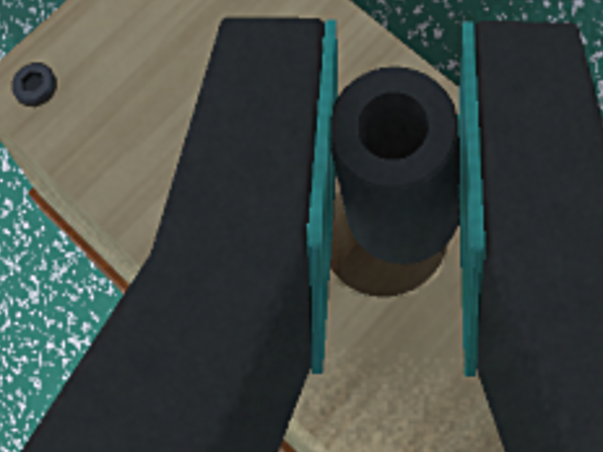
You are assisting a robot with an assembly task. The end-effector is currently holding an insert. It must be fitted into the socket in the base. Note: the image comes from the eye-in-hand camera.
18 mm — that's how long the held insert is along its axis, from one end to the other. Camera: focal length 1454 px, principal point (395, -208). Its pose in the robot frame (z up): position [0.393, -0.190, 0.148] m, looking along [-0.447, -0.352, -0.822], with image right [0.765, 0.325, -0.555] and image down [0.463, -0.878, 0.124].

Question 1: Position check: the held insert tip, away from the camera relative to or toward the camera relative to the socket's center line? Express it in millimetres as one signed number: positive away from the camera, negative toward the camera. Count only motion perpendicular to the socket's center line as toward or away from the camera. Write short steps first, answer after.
Tip at (403, 206), socket at (384, 230)
Gap along the axis ≈ 20.7 mm
Pushed straight in, it lands at (414, 278)
Its miss has a component of 52.5 px toward the camera
Scale that way ≈ 9.92 px/mm
Offset = 52.5 / 9.92 = 5.3 mm
So: -5.3

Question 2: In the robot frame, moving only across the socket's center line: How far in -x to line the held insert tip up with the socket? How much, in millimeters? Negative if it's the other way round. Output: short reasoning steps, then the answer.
Move right ≈ -2.2 mm, along [0.66, 0.45, -0.61]
Move away from the camera ≈ 5.3 mm, along [-0.75, 0.45, -0.49]
x: -2.2 × 0.66 + 5.3 × -0.75 = -5.4 mm
So: 5.4

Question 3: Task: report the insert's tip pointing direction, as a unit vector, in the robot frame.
[-0.06, -0.78, -0.63]

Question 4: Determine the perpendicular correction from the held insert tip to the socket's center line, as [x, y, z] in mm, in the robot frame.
[-5.4, 1.4, -1.3]

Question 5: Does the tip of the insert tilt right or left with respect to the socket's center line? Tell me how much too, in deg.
0°

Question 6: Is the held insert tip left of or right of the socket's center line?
Right

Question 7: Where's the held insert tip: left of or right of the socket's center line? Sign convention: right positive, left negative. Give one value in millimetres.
2.2

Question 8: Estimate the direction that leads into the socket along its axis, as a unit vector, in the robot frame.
[-0.05, -0.78, -0.63]

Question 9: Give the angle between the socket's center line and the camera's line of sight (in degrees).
19°

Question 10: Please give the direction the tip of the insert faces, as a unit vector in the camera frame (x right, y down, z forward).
[0.05, 0.58, 0.81]

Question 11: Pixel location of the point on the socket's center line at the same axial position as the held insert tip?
(370, 153)

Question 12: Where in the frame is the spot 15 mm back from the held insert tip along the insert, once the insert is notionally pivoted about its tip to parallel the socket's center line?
(394, 140)
